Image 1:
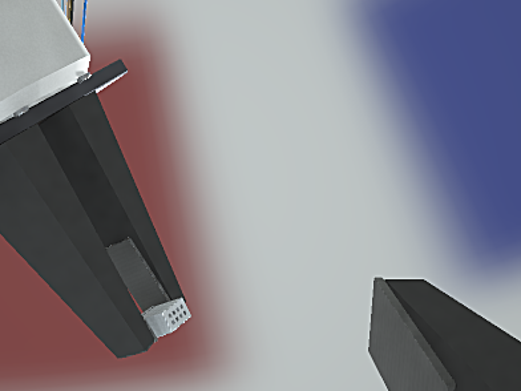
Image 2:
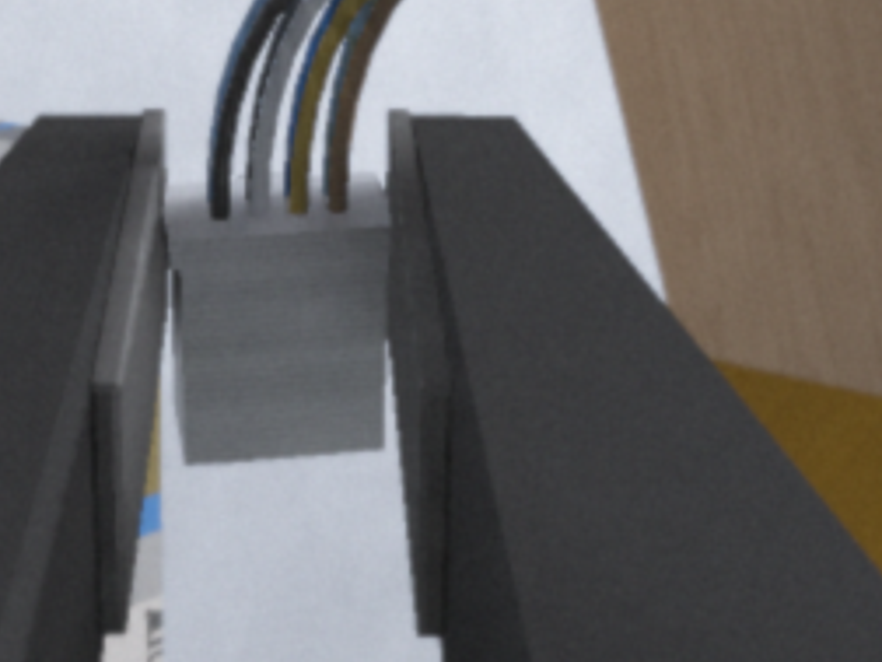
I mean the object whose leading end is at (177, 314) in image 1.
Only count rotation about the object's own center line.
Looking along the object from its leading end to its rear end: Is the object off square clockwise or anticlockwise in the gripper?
clockwise
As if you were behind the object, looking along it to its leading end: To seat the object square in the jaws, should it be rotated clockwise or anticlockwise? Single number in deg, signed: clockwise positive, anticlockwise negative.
9.0
